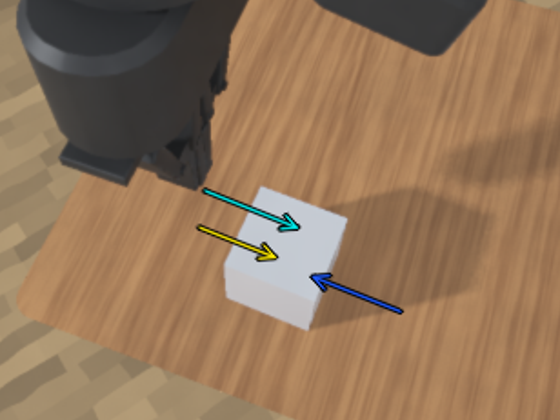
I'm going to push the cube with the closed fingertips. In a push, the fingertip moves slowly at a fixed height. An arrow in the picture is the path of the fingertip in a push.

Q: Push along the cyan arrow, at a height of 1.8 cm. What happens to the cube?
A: It slides, and turns clockwise by about 35° (seen from above).
